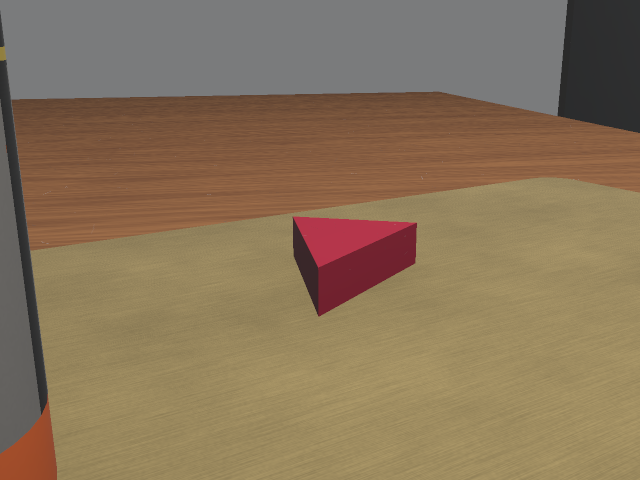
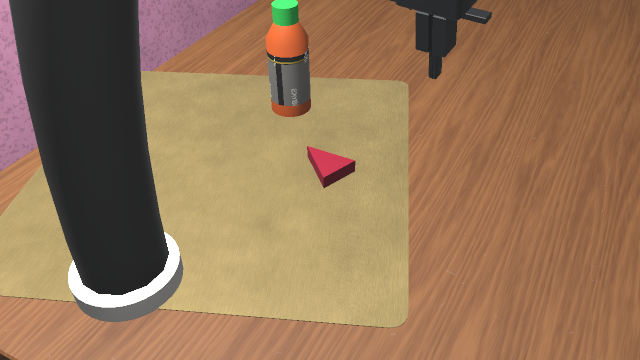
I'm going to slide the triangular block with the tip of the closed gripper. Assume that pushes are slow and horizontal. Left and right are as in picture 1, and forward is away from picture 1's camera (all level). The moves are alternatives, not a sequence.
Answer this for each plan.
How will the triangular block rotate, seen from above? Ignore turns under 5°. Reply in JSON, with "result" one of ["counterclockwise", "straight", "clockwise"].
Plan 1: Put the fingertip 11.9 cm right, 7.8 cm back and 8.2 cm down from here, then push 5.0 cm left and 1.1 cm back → {"result": "clockwise"}
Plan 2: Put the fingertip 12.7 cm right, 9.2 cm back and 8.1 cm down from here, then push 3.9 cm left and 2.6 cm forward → {"result": "clockwise"}
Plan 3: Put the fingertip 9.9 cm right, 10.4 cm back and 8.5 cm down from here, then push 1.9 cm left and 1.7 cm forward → {"result": "clockwise"}
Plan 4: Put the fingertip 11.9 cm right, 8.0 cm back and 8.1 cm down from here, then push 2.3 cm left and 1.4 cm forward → {"result": "straight"}
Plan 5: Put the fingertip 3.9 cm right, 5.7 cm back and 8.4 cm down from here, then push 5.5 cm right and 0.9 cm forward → {"result": "clockwise"}
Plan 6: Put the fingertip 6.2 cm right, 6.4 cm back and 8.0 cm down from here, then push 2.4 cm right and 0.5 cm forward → {"result": "clockwise"}
